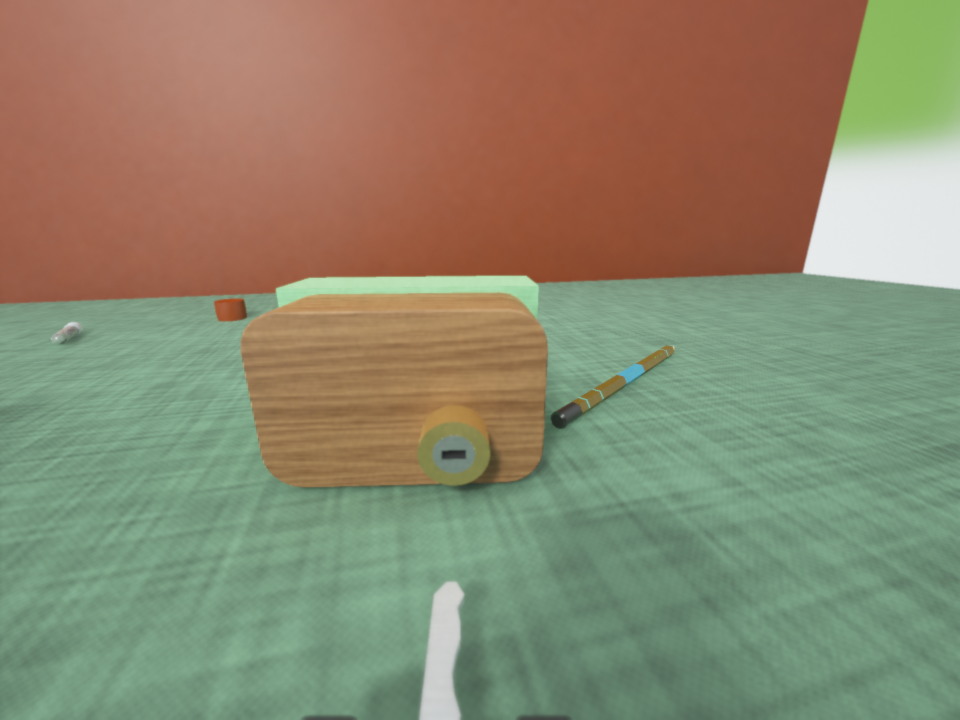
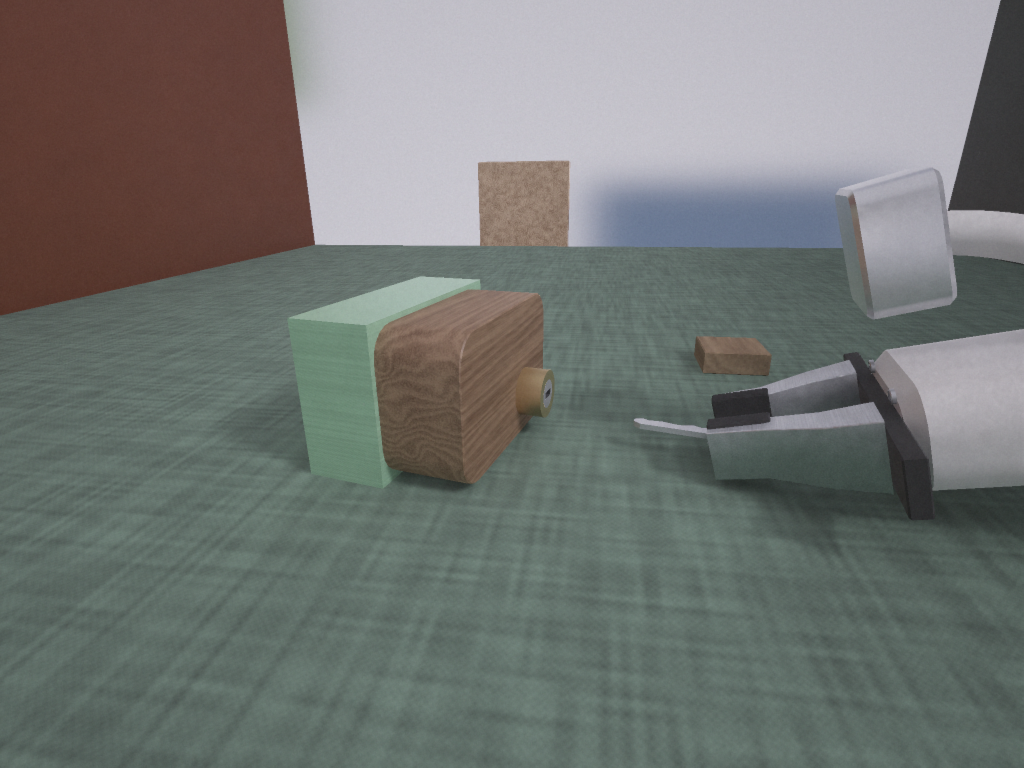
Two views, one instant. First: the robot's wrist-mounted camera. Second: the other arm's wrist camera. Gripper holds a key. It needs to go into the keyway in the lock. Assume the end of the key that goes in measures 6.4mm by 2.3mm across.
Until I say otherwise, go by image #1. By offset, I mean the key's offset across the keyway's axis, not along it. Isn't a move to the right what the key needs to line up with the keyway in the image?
No
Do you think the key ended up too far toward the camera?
No
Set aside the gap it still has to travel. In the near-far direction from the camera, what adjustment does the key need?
Move it nearer the camera.
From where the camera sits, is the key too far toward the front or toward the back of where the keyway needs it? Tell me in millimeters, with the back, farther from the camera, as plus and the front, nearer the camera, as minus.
+8.0 mm
